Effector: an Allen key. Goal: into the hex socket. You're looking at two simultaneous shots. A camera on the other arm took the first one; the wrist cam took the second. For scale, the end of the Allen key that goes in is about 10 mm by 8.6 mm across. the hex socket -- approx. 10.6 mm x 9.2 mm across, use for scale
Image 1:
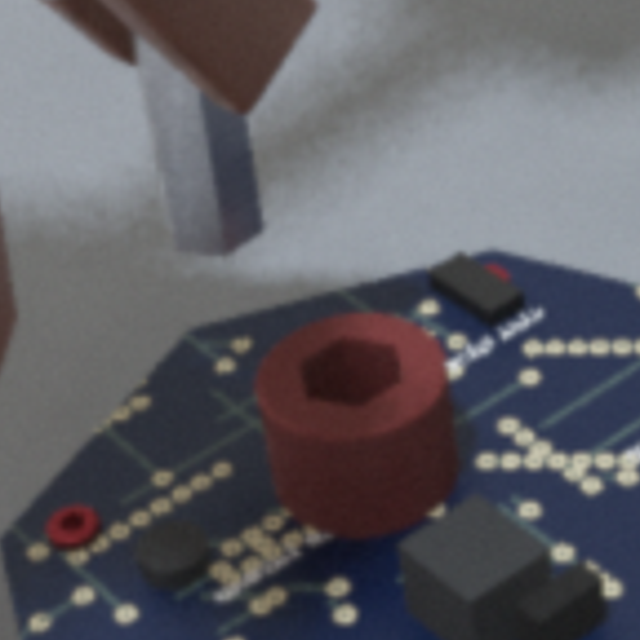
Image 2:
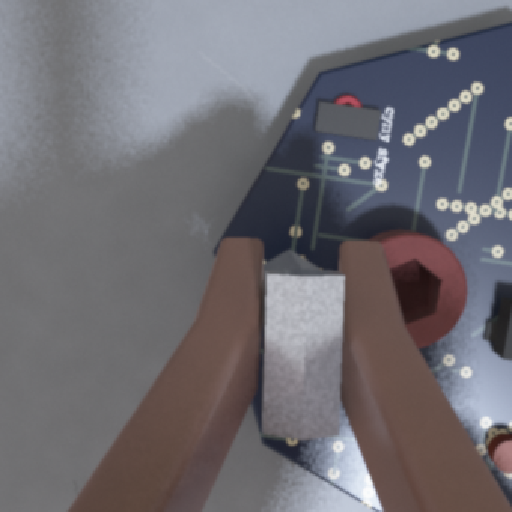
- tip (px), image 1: [216, 231]
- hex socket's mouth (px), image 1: [351, 371]
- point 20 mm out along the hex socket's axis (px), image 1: [324, 198]
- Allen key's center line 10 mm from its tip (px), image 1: [201, 147]
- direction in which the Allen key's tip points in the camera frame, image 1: [0.08, 0.75, 0.66]
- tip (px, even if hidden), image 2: [288, 282]
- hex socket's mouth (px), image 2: [409, 292]
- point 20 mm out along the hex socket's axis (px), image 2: [428, 307]
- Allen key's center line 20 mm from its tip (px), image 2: [295, 298]
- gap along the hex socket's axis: 6.9 mm
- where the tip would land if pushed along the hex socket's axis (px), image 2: [287, 278]
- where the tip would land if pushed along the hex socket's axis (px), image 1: [227, 287]
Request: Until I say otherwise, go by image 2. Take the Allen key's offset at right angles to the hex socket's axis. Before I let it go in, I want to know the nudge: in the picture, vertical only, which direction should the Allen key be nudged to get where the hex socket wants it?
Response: Down
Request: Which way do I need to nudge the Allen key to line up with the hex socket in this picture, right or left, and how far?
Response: Right, 18.9 mm
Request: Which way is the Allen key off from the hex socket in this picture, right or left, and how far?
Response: Left, 18.9 mm
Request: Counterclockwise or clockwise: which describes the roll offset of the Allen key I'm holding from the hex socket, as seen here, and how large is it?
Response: Counterclockwise, 7.1°.
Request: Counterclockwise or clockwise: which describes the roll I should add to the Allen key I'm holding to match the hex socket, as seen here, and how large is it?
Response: Clockwise, 7.1°.
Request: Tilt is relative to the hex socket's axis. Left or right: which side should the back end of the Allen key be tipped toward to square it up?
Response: Left
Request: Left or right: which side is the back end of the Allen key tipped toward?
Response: Right
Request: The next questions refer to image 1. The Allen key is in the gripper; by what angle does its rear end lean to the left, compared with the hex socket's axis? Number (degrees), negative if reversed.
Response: -1.0
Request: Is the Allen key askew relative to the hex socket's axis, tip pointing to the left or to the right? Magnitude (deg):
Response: left, 1.0 degrees
